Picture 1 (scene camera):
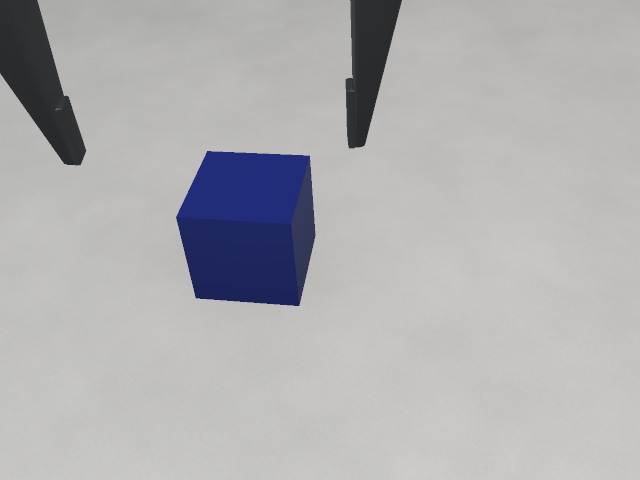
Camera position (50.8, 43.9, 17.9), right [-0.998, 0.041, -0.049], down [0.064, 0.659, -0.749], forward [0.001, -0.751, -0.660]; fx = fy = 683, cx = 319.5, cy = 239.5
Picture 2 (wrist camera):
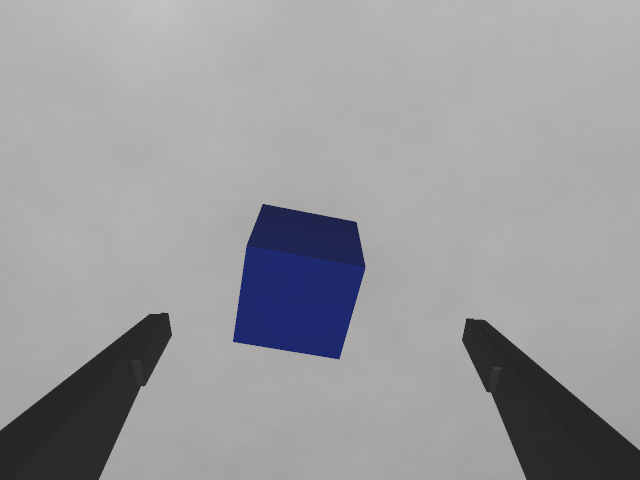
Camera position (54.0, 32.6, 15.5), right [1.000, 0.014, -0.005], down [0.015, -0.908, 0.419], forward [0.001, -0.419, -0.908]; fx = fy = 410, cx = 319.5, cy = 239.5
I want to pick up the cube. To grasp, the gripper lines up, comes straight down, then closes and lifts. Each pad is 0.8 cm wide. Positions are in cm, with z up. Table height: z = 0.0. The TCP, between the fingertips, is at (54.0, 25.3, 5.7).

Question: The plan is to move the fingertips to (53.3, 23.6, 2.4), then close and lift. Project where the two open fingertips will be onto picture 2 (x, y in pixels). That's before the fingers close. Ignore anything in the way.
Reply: (187, 308) and (410, 312)

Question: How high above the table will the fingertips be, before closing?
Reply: 2.4 cm

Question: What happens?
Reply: It's held firmly, and lifts cleanly.

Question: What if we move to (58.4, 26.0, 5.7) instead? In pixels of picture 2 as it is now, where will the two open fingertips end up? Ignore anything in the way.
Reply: (322, 307) and (621, 312)

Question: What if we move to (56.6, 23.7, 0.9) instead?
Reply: (279, 286) and (484, 289)
